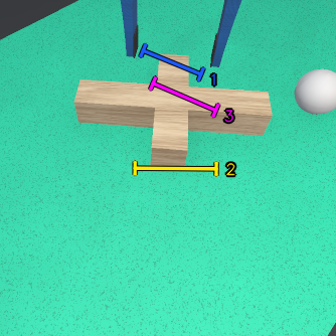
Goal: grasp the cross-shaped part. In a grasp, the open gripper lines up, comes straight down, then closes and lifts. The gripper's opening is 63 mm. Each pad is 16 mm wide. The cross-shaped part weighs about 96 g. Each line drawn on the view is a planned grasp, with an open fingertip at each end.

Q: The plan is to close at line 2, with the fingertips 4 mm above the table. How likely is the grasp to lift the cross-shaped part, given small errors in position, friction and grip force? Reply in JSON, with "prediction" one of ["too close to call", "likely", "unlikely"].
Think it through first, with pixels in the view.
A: Open fingertips: (135, 168) and (216, 168)
Way in: clear.
The fingers overlap it by 22 mm from their tips.
Width at the pads: 26 mm
Once gripped, the pads press on it head-on.
Weight: about 96 g
Center of mass: (170, 107), 52 mm horizontally from the middle of where it's gripped
The pads can hold that.
Answer: {"prediction": "likely"}
